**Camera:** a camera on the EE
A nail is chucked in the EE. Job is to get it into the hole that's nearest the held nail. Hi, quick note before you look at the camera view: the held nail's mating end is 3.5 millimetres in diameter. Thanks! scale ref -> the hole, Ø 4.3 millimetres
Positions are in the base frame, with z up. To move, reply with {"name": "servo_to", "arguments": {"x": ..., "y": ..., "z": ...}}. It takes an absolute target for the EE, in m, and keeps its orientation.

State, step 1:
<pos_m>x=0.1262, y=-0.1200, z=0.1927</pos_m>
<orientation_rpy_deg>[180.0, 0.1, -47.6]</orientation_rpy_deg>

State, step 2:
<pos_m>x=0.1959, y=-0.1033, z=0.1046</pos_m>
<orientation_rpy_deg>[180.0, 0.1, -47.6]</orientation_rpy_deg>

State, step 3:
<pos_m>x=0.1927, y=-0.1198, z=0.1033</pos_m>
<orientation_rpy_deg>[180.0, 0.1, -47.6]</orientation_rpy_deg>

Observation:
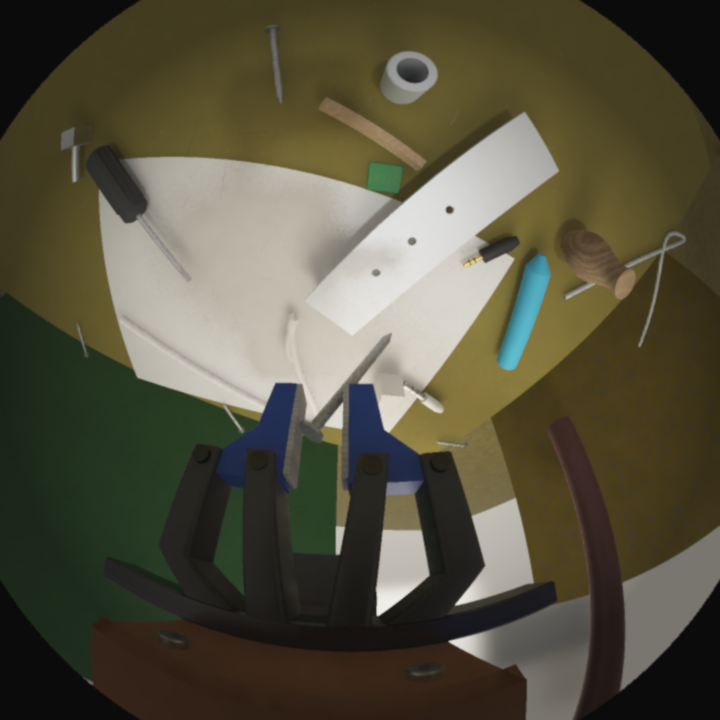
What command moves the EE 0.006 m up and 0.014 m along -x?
{"name": "servo_to", "arguments": {"x": 0.1787, "y": -0.1198, "z": 0.1093}}
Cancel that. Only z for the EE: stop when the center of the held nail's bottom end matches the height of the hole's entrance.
{"name": "servo_to", "arguments": {"x": 0.1927, "y": -0.1198, "z": 0.0489}}
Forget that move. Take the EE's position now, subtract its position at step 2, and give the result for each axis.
x=-0.0032, y=-0.0165, z=-0.0013
